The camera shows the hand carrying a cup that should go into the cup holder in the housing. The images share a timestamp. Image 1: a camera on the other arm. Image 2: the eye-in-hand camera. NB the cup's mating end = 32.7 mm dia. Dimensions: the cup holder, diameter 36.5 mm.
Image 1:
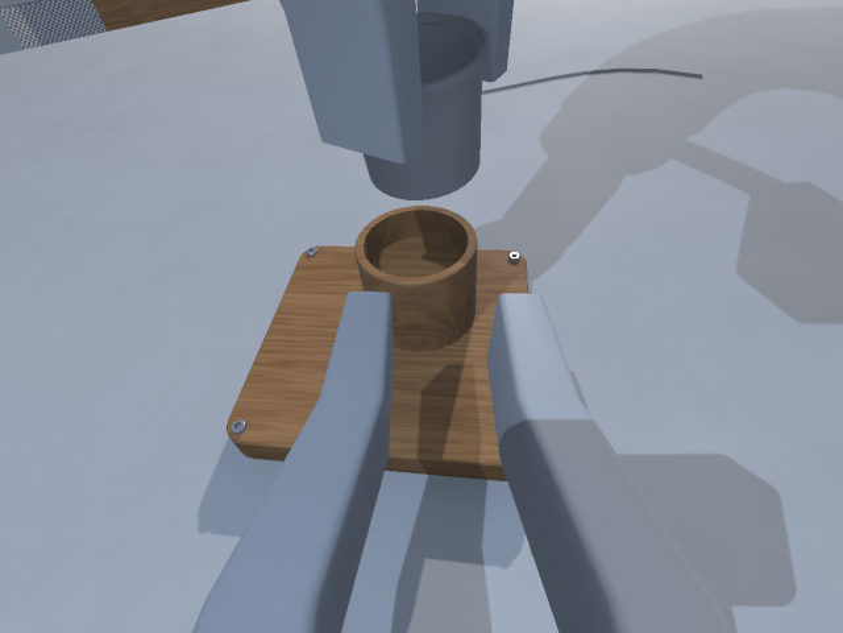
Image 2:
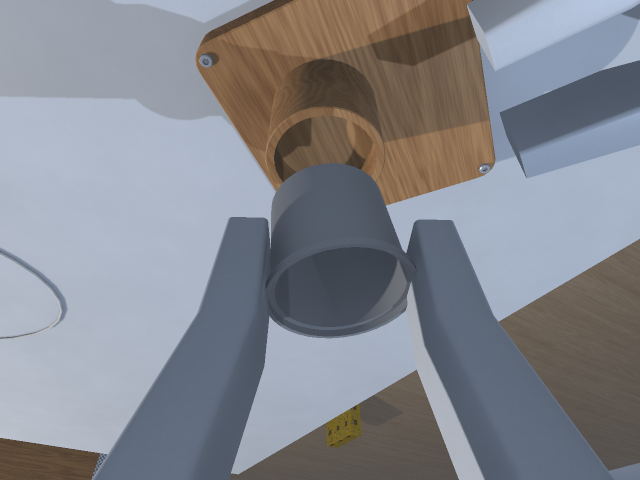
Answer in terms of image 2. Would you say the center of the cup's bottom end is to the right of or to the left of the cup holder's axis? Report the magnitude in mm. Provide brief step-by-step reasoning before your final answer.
Leading end at [326, 208], cup holder at [325, 161]
Gap along the axis ≈ 31.1 mm
Pushed straight in, it lands at [325, 148]
Its miss has a component of 0.7 px to the right
Scale that way ≈ 2.84 px/mm
Offset = 0.7 / 2.84 = 0.2 mm
Final answer: 0.2 mm right

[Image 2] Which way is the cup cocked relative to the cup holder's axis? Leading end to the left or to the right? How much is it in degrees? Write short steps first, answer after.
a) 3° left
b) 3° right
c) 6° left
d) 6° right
Leading end at [326, 208]
30 mm back along its center line: [341, 290]
If it were straight, that would be at [328, 291]
The difference has a component of 12.8 px to the right
At about 4.06 px/mm, that's 12.8 / 4.06 = 3.2 mm
Its back end leans asin(3.2 / 30) = 6° that way, so its leading end points to the left
Final answer: c

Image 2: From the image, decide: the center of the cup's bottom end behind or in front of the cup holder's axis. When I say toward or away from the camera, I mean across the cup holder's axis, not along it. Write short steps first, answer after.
Image 2: leading end at [326, 208], cup holder at [325, 161]
Image 1: leading end at [423, 163], cup holder at [415, 241]
Let g be the gap along the axis, d the offset away from image 2's camera, and s the offset to the right in image 2
s ≈ 0.2 mm
In image 2 it looks 13.7 mm out along the axis: 0.59 g + 0.81 d = 13.7
In image 1 it looks 4.7 mm across the axis (right is positive): -0.84 d - 0.54 s = 4.7
Solving: g = 31.1 mm, d = -5.7 mm
Final answer: in front

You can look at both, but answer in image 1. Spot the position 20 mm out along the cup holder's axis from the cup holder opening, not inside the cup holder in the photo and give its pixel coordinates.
[410, 191]

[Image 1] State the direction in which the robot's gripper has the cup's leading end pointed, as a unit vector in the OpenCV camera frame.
[0.12, 0.59, 0.80]

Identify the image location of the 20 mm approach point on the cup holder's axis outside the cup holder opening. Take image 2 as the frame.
[325, 198]

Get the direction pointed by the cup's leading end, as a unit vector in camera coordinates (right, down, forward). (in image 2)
[-0.11, -0.72, 0.69]

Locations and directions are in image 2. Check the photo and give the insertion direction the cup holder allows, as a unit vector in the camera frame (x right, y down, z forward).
[0.00, -0.73, 0.69]

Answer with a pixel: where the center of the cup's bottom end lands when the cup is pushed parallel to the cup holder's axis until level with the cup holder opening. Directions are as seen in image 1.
[429, 246]
